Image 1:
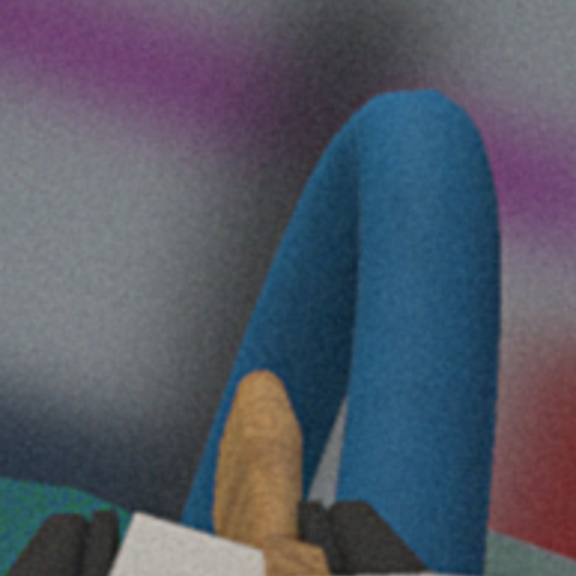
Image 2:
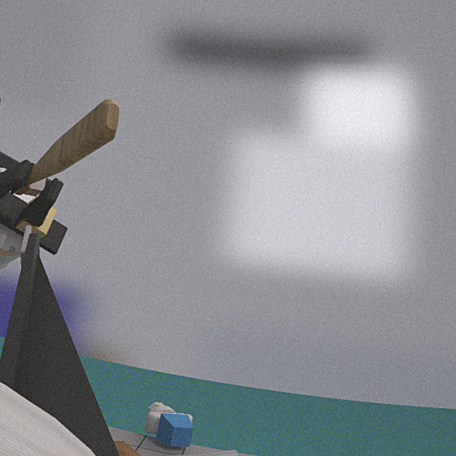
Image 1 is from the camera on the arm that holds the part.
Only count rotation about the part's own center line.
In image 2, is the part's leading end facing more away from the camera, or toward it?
toward
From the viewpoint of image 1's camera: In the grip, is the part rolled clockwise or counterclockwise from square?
clockwise
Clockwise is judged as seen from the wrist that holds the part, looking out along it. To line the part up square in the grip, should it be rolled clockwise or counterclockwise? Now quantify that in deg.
counterclockwise, 19.7°
